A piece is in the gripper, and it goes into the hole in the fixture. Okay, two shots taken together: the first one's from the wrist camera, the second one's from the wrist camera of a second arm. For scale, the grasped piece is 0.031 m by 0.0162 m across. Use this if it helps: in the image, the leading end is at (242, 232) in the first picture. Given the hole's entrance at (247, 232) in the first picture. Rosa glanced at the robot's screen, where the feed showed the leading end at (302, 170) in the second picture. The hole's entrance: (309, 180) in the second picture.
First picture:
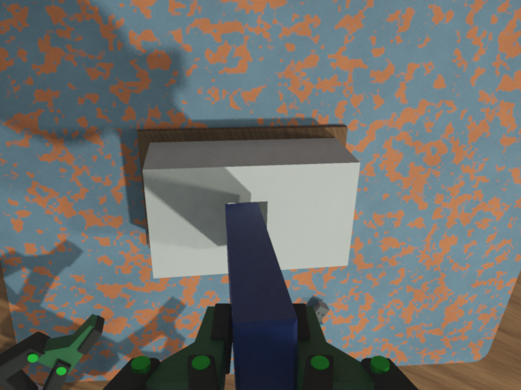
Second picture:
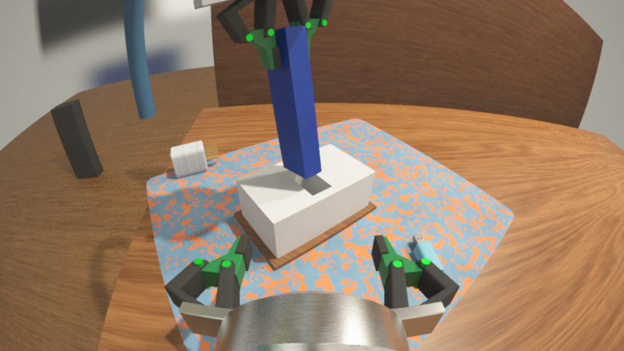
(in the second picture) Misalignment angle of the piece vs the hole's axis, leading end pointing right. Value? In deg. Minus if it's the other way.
8
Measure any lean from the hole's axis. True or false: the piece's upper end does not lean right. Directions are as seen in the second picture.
true
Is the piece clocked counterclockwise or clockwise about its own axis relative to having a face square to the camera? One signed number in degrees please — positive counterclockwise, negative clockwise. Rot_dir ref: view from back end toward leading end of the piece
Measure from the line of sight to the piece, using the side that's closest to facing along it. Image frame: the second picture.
33
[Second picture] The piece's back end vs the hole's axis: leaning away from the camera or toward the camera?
away
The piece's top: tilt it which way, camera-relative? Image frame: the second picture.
Toward the camera.
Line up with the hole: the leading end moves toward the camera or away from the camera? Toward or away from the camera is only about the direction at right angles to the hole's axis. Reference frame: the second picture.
toward
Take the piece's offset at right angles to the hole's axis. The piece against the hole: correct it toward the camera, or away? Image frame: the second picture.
toward the camera
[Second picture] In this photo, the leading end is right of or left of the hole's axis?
left
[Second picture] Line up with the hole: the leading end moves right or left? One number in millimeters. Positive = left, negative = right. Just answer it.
-6
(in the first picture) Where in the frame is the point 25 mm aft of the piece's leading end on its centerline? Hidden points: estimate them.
(245, 251)
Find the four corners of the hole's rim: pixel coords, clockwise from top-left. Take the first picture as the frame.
(227, 203), (267, 201), (266, 259), (228, 262)
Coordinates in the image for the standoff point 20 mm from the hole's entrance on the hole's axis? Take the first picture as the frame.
(252, 252)
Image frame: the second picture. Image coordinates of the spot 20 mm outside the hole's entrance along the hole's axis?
(309, 160)
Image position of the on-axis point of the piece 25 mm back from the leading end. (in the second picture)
(298, 142)
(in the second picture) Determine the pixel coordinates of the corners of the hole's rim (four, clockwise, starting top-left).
(287, 174), (306, 166), (332, 186), (312, 196)
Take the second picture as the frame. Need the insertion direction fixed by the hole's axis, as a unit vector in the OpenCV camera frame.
[-0.04, 0.81, 0.58]
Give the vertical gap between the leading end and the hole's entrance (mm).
9
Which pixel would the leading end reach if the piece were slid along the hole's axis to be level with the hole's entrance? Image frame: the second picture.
(302, 178)
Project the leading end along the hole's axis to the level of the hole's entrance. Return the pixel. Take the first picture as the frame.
(240, 224)
